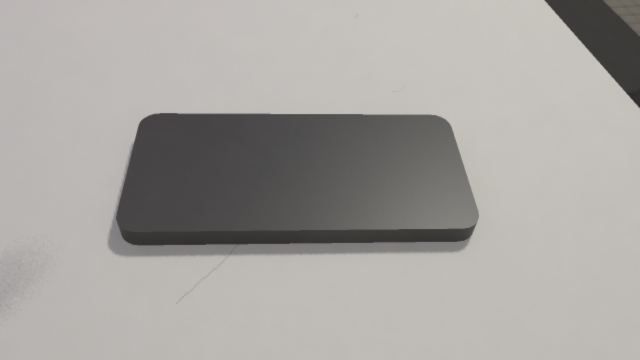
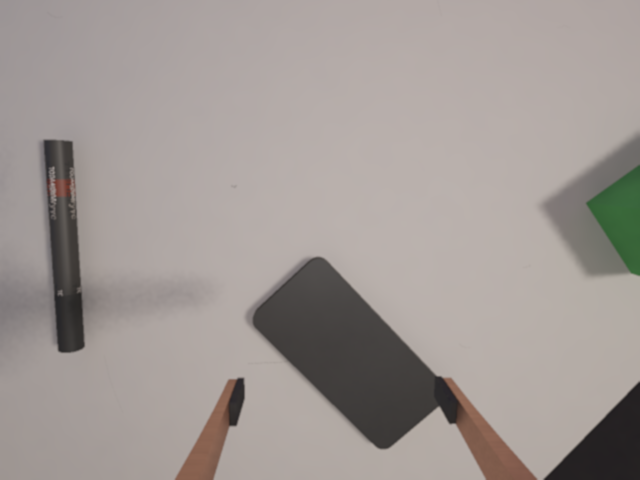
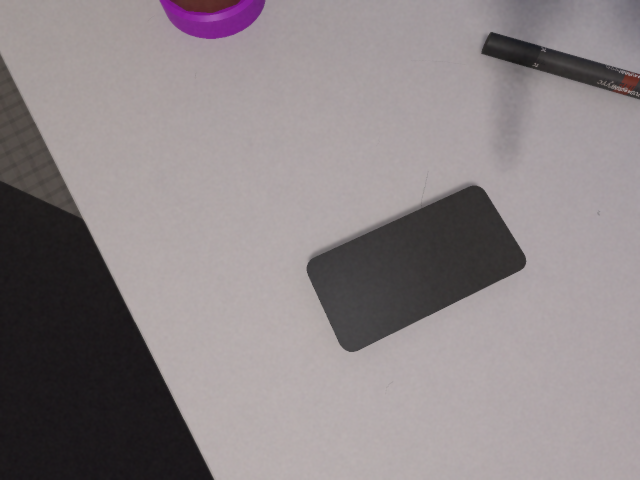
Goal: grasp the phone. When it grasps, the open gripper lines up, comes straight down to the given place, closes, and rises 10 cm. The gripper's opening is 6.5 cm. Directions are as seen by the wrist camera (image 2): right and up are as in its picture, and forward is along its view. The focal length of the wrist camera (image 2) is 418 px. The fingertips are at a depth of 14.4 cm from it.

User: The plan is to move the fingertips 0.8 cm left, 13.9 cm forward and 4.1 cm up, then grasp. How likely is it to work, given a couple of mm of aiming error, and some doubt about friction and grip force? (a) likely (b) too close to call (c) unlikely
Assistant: c

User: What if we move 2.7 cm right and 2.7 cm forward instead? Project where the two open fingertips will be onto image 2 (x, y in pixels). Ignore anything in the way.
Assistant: (322, 363) and (480, 362)

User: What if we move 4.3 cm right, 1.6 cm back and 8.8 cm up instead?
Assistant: (376, 115) and (587, 116)

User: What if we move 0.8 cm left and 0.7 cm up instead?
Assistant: (220, 365) and (410, 364)

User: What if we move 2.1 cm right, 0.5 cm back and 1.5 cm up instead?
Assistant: (307, 348) and (502, 347)

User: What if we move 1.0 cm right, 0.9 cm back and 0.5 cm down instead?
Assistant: (272, 414) and (473, 412)

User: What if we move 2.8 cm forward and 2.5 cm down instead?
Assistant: (257, 423) and (415, 422)

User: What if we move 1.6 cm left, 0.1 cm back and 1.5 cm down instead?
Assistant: (196, 431) and (387, 429)

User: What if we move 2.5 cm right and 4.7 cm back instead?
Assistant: (315, 460) and (595, 457)
